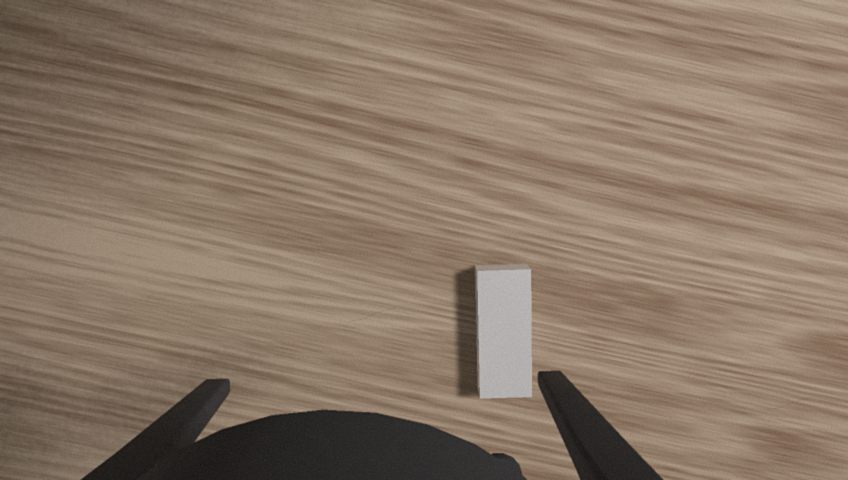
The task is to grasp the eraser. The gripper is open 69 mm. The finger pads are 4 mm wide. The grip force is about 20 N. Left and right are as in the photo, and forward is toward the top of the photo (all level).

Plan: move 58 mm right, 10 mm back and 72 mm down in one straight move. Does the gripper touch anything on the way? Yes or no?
No

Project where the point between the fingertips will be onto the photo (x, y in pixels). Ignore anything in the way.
(570, 329)

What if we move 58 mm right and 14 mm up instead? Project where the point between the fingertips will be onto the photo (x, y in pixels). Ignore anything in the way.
(665, 407)

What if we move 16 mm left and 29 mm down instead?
(329, 342)

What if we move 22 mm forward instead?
(382, 285)

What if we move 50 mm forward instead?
(381, 158)

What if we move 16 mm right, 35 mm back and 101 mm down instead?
(441, 372)
